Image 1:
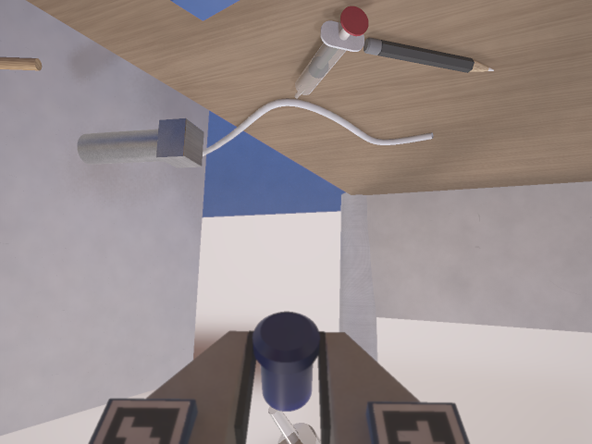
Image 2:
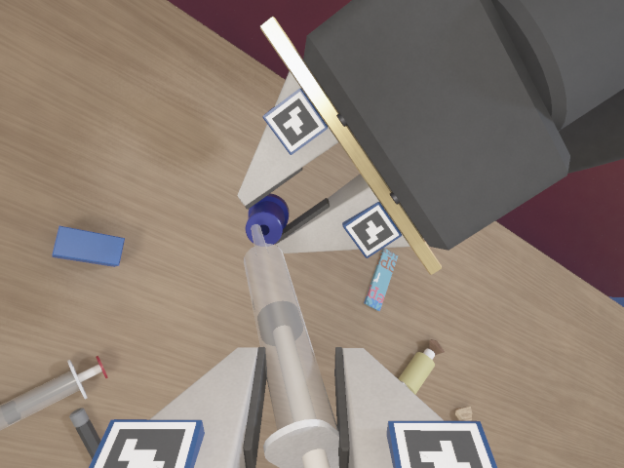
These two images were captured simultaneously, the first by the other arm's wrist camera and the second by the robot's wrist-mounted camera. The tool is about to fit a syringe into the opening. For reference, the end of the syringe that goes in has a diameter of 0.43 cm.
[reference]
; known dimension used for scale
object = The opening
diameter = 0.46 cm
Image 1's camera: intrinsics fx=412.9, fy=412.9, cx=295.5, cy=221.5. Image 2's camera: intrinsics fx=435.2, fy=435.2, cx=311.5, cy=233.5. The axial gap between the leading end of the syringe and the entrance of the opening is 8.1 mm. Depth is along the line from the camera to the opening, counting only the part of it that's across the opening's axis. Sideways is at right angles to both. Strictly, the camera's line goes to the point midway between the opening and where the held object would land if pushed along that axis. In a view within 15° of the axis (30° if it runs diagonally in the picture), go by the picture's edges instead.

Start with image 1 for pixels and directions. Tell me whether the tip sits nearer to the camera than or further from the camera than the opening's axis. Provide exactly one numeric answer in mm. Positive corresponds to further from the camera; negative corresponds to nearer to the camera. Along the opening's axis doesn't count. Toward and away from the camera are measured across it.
-0.4
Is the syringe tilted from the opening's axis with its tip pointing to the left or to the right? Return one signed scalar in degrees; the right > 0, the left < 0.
-23
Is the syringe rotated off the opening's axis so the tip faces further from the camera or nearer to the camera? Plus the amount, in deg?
Further, 4 degrees
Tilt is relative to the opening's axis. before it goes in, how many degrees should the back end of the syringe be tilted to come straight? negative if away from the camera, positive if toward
-4°
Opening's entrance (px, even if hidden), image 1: (287, 389)
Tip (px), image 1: (273, 409)
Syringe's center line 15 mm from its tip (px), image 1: (293, 438)
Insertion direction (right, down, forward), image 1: [0.00, -0.85, -0.53]
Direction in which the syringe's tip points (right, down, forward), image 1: [-0.39, -0.80, -0.45]
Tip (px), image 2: (255, 228)
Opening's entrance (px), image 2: (263, 230)
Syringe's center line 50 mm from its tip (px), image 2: (282, 334)
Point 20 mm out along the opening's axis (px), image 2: (257, 250)
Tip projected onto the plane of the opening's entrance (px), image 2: (258, 220)
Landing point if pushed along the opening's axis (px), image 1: (272, 391)
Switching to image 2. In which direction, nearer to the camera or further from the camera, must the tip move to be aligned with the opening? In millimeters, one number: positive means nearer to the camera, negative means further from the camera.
-2.8
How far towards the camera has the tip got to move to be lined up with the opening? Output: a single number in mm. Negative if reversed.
-2.8
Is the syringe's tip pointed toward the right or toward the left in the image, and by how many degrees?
Toward the left, 20°
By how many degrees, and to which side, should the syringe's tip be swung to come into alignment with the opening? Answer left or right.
20 degrees, right
